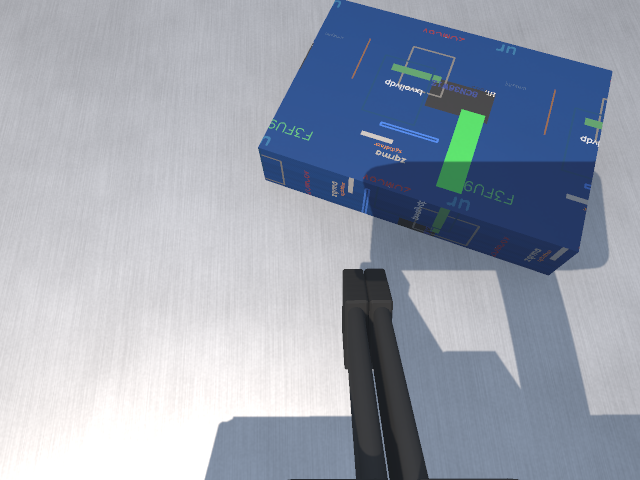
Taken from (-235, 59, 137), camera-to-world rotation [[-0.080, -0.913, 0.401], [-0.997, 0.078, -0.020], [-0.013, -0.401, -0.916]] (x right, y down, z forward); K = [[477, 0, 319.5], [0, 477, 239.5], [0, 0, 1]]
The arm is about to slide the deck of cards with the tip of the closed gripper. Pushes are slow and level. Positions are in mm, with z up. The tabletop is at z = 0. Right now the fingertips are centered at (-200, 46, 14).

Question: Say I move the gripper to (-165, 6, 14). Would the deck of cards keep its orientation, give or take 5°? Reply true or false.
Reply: false

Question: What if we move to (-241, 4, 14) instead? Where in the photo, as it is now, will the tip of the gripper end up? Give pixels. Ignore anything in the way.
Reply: (559, 455)
